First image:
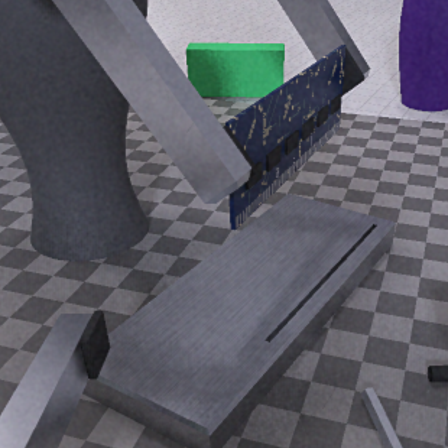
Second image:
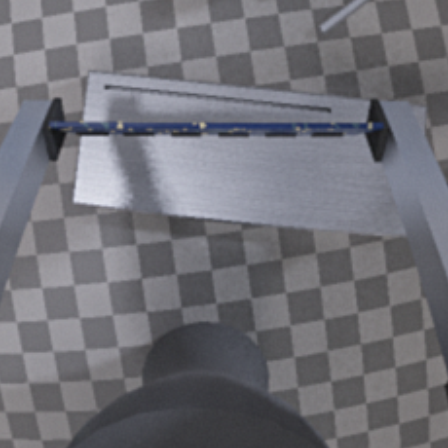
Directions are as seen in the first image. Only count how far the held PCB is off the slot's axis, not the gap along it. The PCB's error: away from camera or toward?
Away from the camera.
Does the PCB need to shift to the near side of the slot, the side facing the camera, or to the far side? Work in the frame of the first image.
near
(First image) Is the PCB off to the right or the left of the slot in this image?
The left
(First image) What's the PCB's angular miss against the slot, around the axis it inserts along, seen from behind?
6 degrees counterclockwise
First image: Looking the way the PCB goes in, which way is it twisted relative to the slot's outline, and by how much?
Counterclockwise, 6°
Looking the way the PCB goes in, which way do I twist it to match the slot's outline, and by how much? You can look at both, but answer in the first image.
Clockwise, 6°
